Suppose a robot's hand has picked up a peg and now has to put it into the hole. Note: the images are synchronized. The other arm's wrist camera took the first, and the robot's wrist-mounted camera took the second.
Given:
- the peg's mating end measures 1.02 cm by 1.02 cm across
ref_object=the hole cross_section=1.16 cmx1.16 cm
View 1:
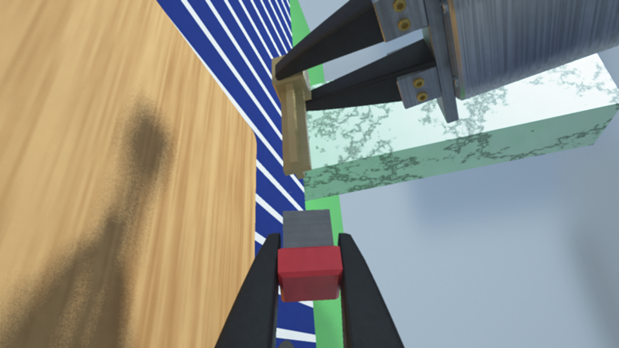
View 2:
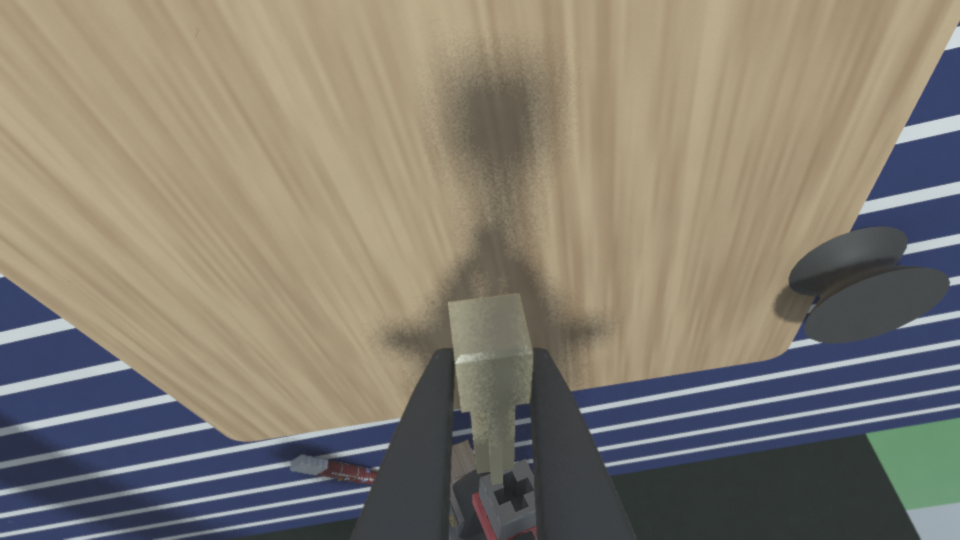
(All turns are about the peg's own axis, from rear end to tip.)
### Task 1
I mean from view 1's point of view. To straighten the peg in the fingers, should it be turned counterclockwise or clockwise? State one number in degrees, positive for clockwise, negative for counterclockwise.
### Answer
-8

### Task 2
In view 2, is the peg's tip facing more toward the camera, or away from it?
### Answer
Away

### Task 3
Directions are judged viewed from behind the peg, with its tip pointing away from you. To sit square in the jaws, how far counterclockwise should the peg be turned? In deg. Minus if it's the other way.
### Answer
-8
